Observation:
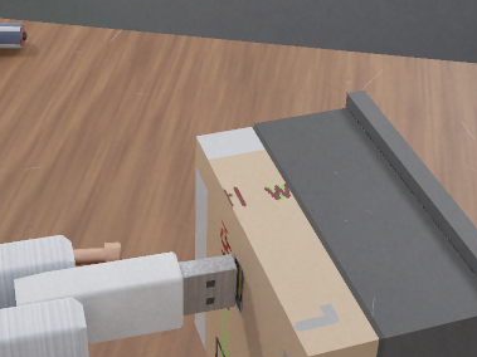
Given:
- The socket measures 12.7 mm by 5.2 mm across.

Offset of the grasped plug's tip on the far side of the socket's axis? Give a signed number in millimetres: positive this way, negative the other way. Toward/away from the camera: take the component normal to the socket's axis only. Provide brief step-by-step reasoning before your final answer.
Tip at (233, 280), socket at (238, 285)
Gap along the axis ≈ 1.8 mm
Pushed straight in, it lands at (241, 278)
Its miss has a component of 4.9 px towards the camera
Scale that way ≈ 1.16 px/mm
Offset = 4.9 / 1.16 = 4.2 mm
Answer: -4.2

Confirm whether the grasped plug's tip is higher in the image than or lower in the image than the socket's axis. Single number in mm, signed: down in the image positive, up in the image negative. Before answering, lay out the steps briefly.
Tip at (233, 280), socket at (238, 285)
Gap along the axis ≈ 1.8 mm
Pushed straight in, it lands at (241, 278)
Its miss has a component of 5.5 px up in the image
Scale that way ≈ 4.69 px/mm
Offset = 5.5 / 4.69 = 1.2 mm
Answer: -1.2

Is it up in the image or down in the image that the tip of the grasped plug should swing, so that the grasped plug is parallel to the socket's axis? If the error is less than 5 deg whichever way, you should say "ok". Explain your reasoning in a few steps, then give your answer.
Tip at (233, 280)
30 mm back along its center line: (94, 304)
If it were straight, that would be at (95, 310)
The difference has a component of 6.4 px up in the image
At about 4.91 px/mm, that's 6.4 / 4.91 = 1.3 mm
Its tail end leans asin(1.3 / 30) = 2° that way, so its tip points down in the image
Answer: ok

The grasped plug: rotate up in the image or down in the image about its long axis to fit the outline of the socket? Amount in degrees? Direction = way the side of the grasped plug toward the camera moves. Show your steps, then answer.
Across its tip, its midline runs from (231, 272) to (236, 288)
Matched to the socket, that would run from (231, 273) to (236, 287)
So it's rolled about 2° down in the image
Answer: 2 deg up
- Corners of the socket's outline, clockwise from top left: (235, 255), (242, 272), (240, 314), (233, 297)
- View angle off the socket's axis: 76 deg
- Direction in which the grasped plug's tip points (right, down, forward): [0.97, -0.12, 0.21]
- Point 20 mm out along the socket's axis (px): (149, 304)
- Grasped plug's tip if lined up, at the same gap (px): (230, 286)
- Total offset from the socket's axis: 4.4 mm
